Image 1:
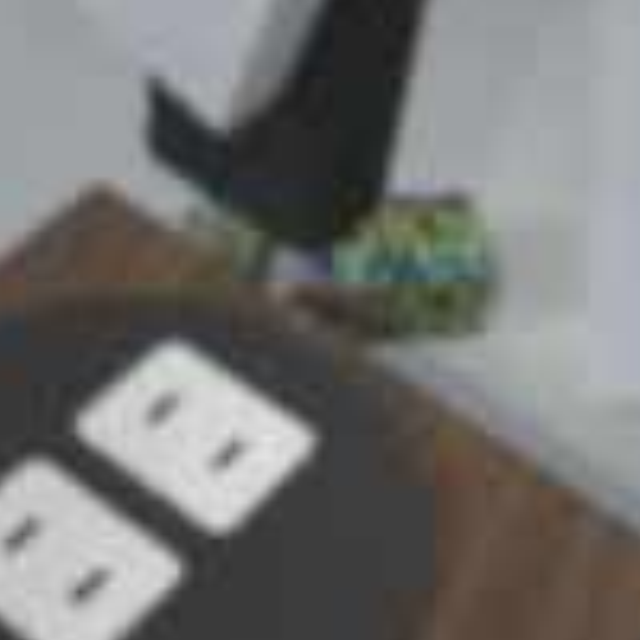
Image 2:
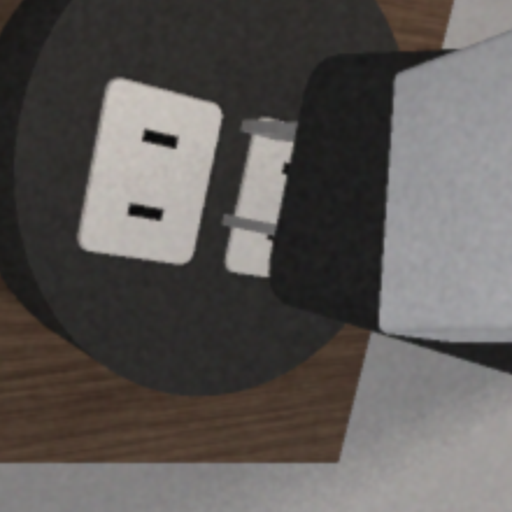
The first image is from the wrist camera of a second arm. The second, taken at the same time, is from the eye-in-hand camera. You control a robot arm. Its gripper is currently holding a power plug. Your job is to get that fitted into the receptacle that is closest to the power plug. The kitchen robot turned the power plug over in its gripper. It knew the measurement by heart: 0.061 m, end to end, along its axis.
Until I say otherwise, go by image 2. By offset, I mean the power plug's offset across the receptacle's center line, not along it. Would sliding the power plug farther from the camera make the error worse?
No
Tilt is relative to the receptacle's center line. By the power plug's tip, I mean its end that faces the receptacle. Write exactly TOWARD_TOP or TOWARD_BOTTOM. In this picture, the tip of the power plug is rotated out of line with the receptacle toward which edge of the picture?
TOWARD_BOTTOM
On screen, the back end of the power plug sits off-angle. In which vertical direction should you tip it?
Down
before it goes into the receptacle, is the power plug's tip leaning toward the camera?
yes
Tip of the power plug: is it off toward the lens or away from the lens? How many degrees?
Toward the lens, 2.1°
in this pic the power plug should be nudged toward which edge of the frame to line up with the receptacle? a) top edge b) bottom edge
b
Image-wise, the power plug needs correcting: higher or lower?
Lower
